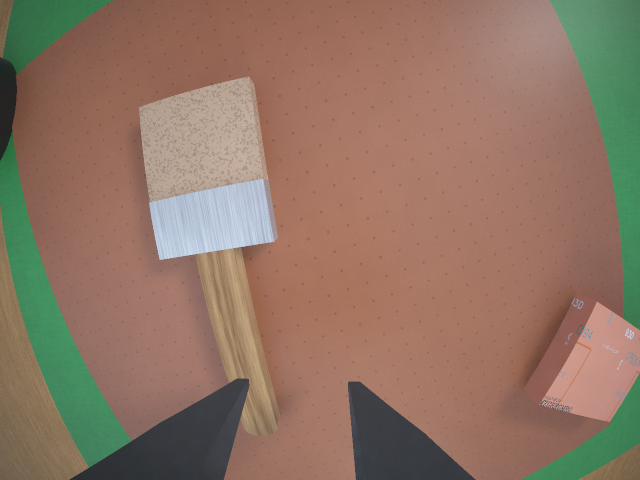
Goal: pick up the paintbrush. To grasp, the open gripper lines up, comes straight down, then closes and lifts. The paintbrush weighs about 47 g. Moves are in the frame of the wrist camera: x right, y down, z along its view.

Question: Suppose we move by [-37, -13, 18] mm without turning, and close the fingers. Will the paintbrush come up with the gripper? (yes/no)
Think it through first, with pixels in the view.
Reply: Open fingertips: [182, 337] and [264, 343]
Their height above the table: 7 mm
Way in: clear.
The fingers overlap it by 5 mm from their tips.
Width at the pads: 18 mm
Once gripped, the pads press on it head-on.
Weight: about 47 g
Center of mass: [216, 238], 50 mm horizontally from the middle of where it's gripped
The pads can hold that.
Answer: yes
